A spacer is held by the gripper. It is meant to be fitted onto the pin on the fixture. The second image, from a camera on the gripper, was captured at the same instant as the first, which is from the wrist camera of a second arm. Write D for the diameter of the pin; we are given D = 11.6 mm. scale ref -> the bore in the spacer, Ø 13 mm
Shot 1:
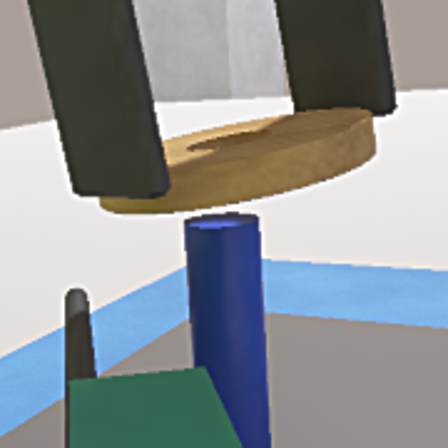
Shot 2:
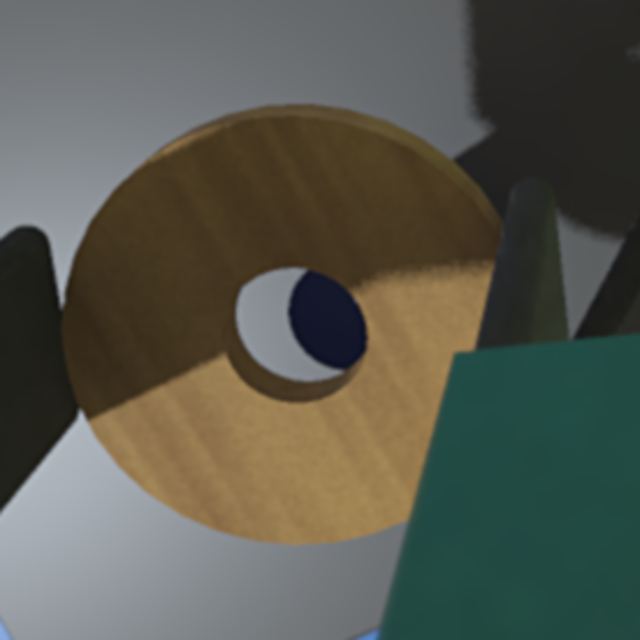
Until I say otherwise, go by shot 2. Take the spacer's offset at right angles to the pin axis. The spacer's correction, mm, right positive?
1.8 mm

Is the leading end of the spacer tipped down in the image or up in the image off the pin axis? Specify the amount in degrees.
up, 4 degrees

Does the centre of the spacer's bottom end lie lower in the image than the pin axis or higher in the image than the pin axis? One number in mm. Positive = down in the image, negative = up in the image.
-1.7

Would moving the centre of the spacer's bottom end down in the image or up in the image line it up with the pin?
down

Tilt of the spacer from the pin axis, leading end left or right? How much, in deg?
left, 7 degrees

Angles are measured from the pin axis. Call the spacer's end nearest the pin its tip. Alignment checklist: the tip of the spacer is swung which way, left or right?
left

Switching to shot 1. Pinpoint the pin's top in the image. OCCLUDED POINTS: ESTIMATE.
[221, 219]

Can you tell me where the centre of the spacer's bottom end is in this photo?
[235, 176]

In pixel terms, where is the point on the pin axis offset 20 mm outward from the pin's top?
[213, 84]

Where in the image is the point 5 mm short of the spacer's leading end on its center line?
[228, 143]

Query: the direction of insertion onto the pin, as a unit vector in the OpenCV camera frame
[0.08, 0.97, 0.22]

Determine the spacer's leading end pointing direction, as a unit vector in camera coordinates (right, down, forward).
[0.21, 0.95, 0.23]

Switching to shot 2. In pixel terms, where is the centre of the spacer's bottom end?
[306, 316]

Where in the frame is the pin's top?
[345, 314]

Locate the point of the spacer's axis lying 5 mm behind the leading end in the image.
[296, 334]

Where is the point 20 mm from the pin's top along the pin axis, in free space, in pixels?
[279, 379]

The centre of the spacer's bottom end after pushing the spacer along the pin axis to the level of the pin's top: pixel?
[327, 298]

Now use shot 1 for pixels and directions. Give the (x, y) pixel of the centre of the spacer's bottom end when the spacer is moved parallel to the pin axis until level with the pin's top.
[237, 218]
